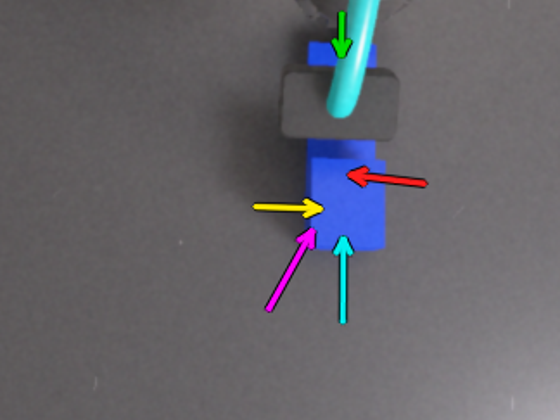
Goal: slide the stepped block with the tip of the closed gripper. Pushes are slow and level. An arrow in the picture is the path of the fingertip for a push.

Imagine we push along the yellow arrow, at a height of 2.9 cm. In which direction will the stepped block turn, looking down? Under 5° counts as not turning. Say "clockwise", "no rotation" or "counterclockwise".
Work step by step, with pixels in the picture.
The push goes from (255, 206) to (319, 208).
In the picture, it goes mostly right.
The center of mass is at (342, 176).
The push's line passes below the center of mass.
Pushing right, below the center of mass, turns it counterclockwise.
Answer: counterclockwise
